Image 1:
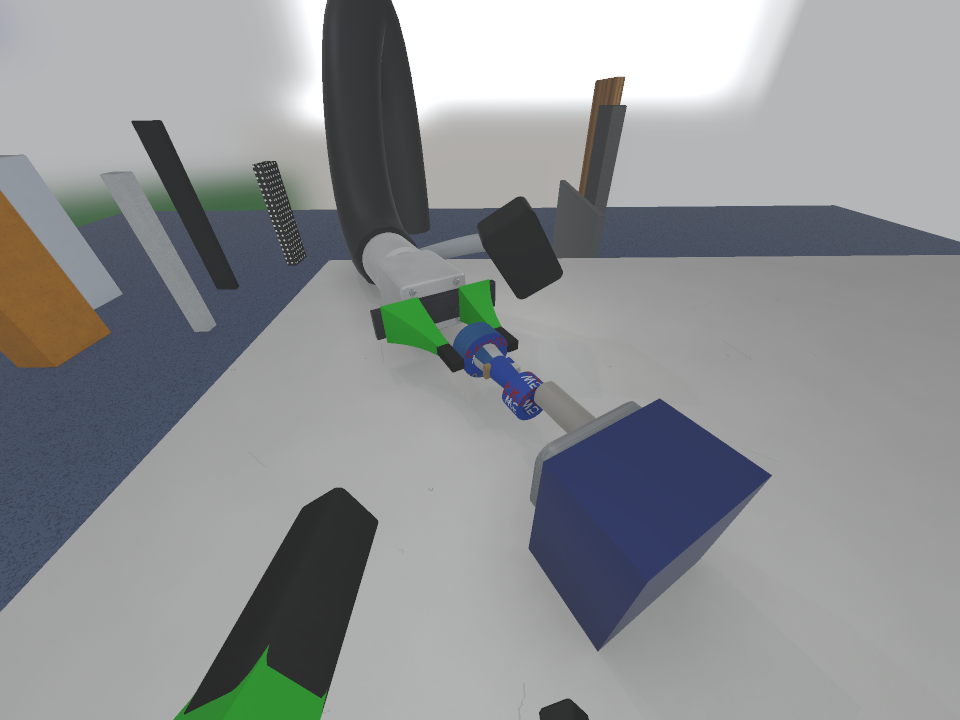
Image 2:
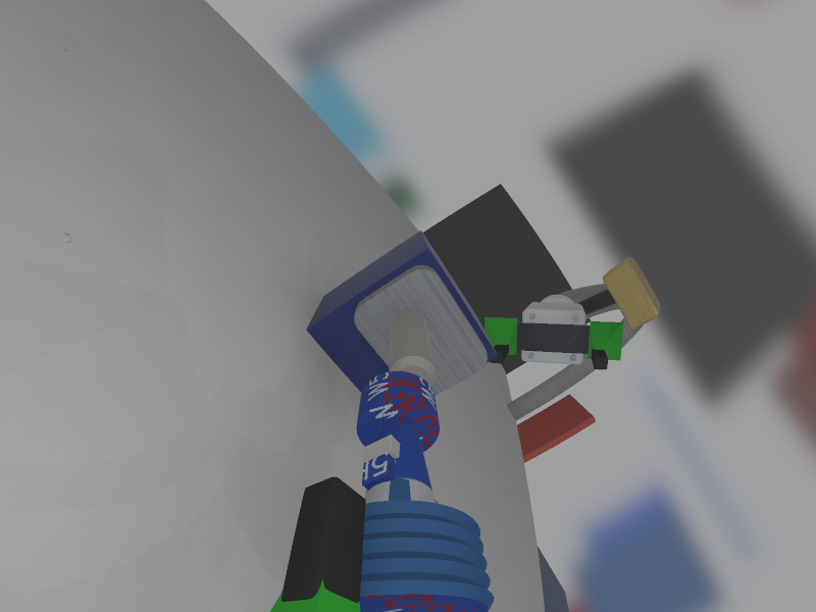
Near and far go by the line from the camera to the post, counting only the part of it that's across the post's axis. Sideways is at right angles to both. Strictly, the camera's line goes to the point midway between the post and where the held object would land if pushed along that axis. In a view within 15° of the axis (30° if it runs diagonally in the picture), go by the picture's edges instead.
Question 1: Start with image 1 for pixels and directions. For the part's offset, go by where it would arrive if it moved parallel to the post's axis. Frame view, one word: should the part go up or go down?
up
